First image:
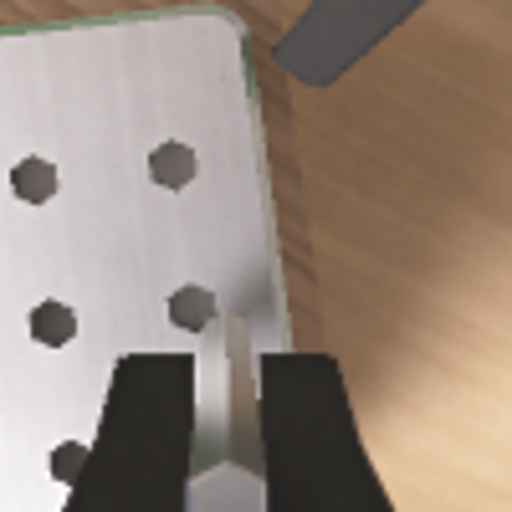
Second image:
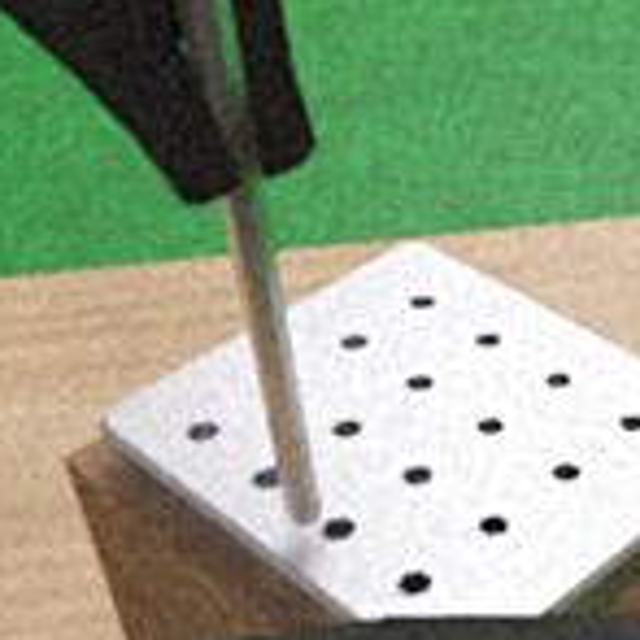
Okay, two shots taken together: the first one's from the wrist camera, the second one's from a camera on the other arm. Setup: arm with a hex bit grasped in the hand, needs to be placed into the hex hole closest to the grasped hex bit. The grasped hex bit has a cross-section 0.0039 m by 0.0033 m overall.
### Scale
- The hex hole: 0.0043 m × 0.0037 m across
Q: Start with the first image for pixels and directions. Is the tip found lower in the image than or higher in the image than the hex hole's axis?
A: lower
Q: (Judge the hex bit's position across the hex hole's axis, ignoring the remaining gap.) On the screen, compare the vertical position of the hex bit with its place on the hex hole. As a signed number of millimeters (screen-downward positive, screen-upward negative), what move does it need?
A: -1.7 mm
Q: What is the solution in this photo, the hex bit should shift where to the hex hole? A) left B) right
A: A
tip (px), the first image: (226, 333)
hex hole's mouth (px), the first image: (192, 308)
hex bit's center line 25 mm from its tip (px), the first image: (226, 382)
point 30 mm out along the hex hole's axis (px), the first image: (182, 362)
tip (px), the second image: (305, 516)
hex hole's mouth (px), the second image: (339, 528)
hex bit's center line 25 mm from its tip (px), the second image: (266, 318)
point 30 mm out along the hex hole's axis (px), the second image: (296, 290)
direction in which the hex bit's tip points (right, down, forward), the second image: [0.00, 0.74, 0.68]
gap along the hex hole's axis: 2.2 mm
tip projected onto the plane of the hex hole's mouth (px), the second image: (308, 531)
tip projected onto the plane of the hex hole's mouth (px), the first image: (226, 329)
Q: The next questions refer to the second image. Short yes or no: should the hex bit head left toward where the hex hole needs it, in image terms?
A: No
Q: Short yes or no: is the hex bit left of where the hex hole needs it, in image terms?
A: Yes
